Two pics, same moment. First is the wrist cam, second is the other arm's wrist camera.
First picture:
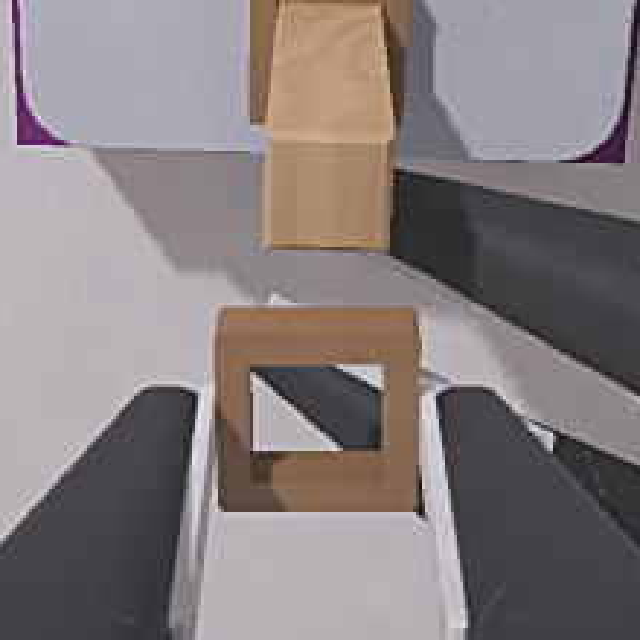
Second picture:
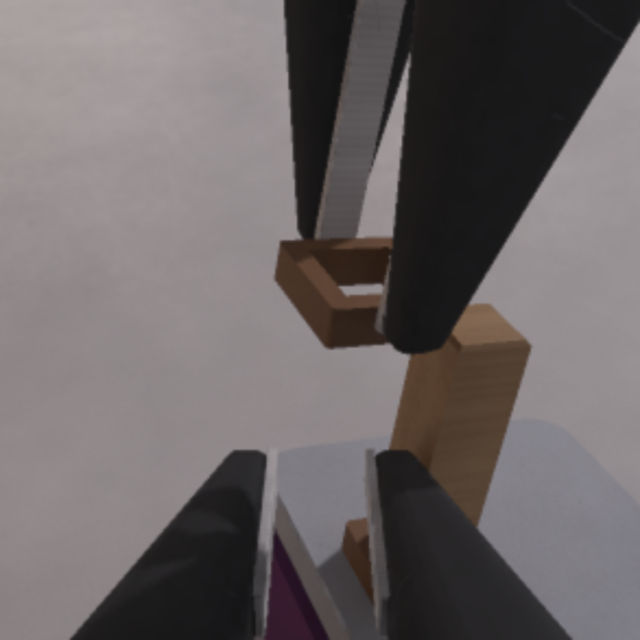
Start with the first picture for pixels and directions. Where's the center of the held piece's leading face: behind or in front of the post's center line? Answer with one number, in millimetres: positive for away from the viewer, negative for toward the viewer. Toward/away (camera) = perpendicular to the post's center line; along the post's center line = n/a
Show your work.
The first picture: leading end at [317, 394], post at [327, 195]
The second picture: leading end at [360, 308], post at [476, 323]
Let g be the gap along the axis, d the offset away from the first picture's camera, and s the offset to the right in the first picture
s ≈ -0.8 mm
In the first picture it looks 18.9 mm out along the axis: 0.38 g + 0.92 d + 0.01 s = 18.9
In the second picture it looks -1.9 mm out along the axis: 0.89 g - 0.29 d - 0.37 s = -1.9
Solving: g = 3.7 mm, d = 19.0 mm
So: 19.0
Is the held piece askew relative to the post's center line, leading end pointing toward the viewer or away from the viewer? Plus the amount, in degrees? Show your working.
Leading end at [317, 394]
10 mm back along its center line: [317, 448]
If it were straight, that would be at [316, 450]
The difference has a component of 2.1 px toward the viewer
At about 9.71 px/mm, that's 2.1 / 9.71 = 0.2 mm
Its rear end leans asin(0.2 / 10) = 1° that way, so its leading end points away from the viewer
So: Away, 1 degree
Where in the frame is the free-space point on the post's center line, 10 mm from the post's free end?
[327, 239]
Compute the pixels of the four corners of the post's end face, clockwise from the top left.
[272, 140], [386, 144], [381, 248], [269, 245]
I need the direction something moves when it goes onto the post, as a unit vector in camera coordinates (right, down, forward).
[0.01, -0.38, 0.92]
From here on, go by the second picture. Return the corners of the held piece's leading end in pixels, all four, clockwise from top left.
[271, 278], [389, 272], [453, 340], [325, 351]
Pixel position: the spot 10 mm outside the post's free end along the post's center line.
[492, 261]
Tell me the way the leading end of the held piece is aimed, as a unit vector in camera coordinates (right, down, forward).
[-0.17, 0.85, 0.50]
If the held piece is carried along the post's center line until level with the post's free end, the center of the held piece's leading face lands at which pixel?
[356, 331]
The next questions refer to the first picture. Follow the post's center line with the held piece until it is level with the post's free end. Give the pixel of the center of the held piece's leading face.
[317, 375]
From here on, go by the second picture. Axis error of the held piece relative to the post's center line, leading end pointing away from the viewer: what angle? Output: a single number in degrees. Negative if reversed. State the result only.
0
